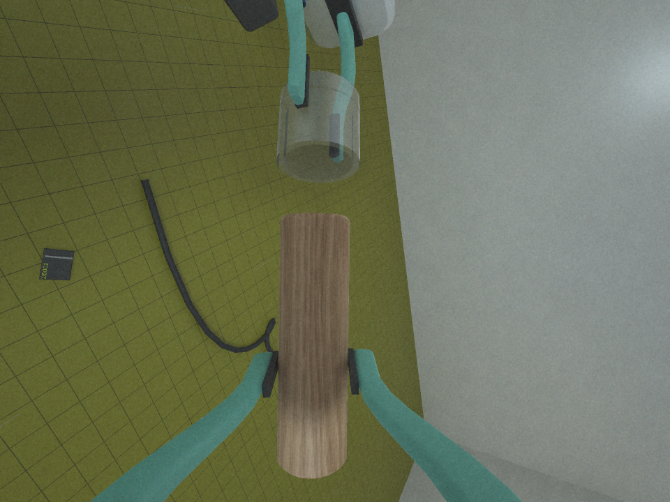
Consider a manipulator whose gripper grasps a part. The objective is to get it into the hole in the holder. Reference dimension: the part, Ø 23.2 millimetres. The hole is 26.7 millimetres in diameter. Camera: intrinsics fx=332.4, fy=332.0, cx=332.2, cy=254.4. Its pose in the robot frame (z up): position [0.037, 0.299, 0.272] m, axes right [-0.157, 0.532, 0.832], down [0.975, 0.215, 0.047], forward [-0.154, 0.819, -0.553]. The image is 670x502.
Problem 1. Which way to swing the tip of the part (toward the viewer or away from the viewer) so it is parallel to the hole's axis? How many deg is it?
Away, 14°
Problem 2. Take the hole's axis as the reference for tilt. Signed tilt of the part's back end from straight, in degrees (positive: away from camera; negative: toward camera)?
+14°
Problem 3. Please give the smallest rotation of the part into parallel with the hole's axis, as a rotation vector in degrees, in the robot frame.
[2, -8, -12]
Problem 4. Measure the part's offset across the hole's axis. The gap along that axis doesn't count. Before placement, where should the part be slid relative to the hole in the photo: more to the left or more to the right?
It should be slid more to the right.
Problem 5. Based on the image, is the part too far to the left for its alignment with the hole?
Yes
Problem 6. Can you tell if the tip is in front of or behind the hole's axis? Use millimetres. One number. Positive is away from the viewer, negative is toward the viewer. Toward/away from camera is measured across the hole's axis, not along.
-10
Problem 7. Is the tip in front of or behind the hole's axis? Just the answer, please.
In front
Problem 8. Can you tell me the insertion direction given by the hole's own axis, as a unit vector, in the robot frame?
[-0.99, 0.00, -0.17]
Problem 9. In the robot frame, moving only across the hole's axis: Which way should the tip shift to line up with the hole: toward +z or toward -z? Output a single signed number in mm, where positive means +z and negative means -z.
-5
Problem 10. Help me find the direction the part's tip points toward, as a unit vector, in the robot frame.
[-0.98, -0.21, -0.03]
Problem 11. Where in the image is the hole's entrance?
(318, 164)
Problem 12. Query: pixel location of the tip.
(315, 216)
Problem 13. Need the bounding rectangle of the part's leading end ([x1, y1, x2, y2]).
[284, 212, 346, 219]
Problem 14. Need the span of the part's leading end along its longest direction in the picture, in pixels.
62 px
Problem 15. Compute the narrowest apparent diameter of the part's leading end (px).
7 px
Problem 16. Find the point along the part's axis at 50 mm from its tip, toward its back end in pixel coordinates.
(313, 365)
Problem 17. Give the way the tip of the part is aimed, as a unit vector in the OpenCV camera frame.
[0.01, -1.00, 0.00]
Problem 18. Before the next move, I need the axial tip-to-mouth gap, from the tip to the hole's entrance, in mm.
25 mm
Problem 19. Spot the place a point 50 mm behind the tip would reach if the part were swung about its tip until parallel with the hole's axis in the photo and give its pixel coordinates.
(311, 374)
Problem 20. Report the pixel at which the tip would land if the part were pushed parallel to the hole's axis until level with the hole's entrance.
(317, 149)
